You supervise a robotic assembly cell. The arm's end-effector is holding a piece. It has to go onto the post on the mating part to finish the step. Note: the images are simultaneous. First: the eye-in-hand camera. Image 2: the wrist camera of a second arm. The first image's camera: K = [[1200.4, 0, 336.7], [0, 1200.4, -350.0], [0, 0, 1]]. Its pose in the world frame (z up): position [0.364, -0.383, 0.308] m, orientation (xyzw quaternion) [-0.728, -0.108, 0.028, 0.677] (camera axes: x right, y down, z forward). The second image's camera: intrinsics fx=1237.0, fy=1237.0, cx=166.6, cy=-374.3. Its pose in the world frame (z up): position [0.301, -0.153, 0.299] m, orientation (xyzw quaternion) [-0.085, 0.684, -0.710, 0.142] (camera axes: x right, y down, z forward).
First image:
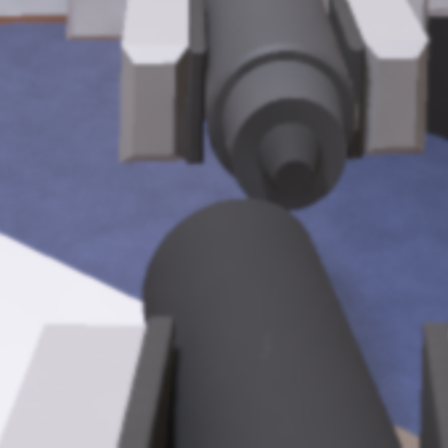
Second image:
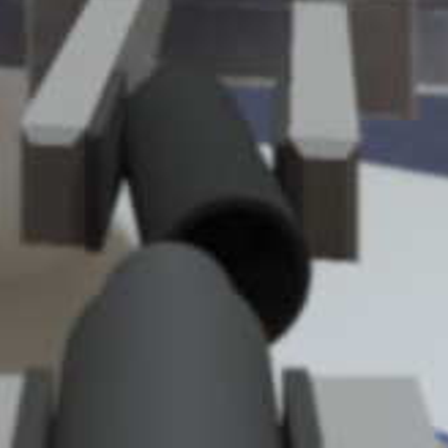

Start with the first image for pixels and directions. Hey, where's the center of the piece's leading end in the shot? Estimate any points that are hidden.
(231, 284)
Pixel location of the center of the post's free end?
(294, 180)
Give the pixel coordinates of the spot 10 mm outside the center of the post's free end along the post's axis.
(304, 231)
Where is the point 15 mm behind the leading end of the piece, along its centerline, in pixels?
(262, 388)
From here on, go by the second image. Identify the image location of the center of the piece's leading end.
(232, 277)
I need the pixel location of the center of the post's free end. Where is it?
(167, 278)
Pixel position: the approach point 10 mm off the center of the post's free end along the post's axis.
(167, 227)
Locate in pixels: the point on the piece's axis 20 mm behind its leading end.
(201, 192)
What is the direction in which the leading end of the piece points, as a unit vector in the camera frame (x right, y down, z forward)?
[0.13, -0.02, -0.99]
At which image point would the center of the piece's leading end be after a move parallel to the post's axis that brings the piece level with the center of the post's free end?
(237, 331)
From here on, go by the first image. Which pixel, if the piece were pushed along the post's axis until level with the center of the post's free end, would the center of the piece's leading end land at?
(227, 230)
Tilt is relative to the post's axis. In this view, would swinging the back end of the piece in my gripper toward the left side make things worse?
No
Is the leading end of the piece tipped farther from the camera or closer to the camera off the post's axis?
Closer
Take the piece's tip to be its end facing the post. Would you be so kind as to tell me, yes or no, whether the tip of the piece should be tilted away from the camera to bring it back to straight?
Yes
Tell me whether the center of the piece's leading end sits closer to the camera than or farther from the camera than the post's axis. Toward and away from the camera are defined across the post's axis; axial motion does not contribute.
Farther
